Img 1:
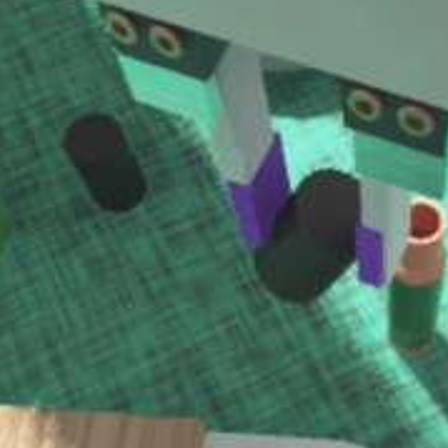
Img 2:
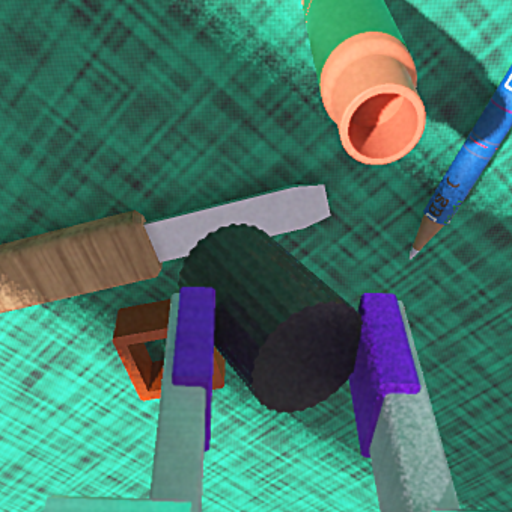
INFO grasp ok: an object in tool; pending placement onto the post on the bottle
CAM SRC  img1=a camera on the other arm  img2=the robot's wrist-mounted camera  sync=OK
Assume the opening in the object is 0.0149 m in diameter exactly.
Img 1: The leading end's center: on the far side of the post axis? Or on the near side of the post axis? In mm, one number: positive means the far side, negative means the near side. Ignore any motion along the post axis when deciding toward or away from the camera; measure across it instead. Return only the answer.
-14.4
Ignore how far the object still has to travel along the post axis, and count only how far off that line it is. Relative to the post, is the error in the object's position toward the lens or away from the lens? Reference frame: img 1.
Toward the lens
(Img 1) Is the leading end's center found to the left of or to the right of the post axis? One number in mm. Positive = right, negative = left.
-33.5
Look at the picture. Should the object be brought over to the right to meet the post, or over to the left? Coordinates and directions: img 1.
right
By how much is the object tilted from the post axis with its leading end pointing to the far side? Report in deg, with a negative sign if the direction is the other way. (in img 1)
5
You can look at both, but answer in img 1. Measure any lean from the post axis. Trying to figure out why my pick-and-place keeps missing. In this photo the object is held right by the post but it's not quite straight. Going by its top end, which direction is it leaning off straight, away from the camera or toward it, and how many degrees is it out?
Toward the camera, 5°
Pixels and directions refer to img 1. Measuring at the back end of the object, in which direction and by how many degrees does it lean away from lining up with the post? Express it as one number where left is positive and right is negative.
-27°
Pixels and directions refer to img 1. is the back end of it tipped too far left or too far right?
right
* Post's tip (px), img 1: (420, 221)
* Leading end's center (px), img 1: (292, 265)
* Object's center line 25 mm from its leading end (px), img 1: (332, 218)
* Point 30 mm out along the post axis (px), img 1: (426, 144)
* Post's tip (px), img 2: (382, 126)
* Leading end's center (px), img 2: (228, 275)
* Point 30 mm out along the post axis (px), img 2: (418, 228)
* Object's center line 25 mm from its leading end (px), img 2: (297, 346)
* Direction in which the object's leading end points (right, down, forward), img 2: [-0.42, -0.54, 0.73]
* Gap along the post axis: 5.1 mm
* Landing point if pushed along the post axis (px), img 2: (229, 259)
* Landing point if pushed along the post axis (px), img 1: (294, 276)
